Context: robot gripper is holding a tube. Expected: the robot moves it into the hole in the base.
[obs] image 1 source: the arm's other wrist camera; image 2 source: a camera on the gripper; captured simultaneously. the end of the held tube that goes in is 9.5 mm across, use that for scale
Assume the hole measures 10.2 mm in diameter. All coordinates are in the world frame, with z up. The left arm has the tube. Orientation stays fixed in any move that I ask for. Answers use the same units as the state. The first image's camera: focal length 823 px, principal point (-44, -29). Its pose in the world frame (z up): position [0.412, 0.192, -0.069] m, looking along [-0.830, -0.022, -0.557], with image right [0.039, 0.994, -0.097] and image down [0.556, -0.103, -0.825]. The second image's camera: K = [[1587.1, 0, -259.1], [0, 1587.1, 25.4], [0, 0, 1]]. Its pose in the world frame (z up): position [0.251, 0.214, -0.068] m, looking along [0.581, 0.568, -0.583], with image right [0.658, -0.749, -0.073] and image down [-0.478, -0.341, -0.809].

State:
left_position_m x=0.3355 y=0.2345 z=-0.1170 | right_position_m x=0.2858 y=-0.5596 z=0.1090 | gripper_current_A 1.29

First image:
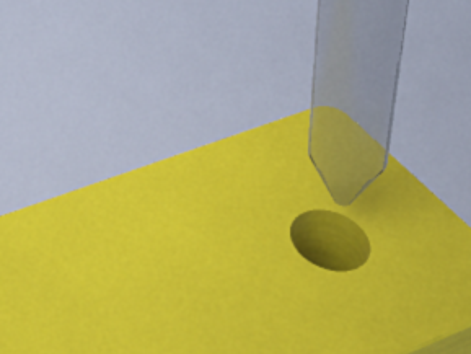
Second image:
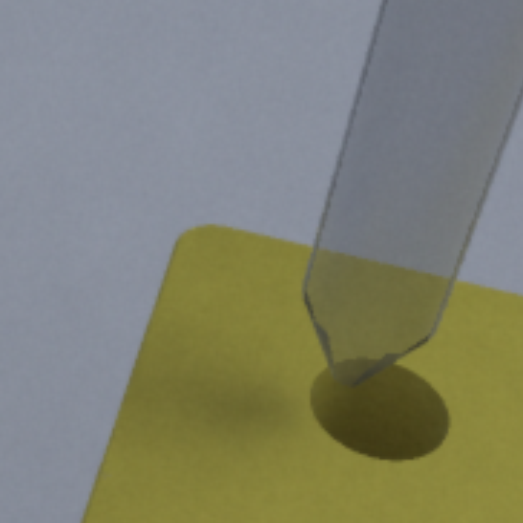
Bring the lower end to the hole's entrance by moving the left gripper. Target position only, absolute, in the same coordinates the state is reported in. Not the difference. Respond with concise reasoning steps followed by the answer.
Now at x=0.3355 y=0.2345 z=-0.1170
Move by x=0.0026 y=-0.0021 z=-0.0048
x: 0.3355 + 0.0026 = 0.3381
y: 0.2345 - 0.0021 = 0.2324
z: -0.1170 - 0.0048 = -0.1218
So: x=0.3381 y=0.2324 z=-0.1218
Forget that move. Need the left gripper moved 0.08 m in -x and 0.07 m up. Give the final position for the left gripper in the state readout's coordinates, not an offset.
x=0.2555 y=0.2345 z=-0.0470
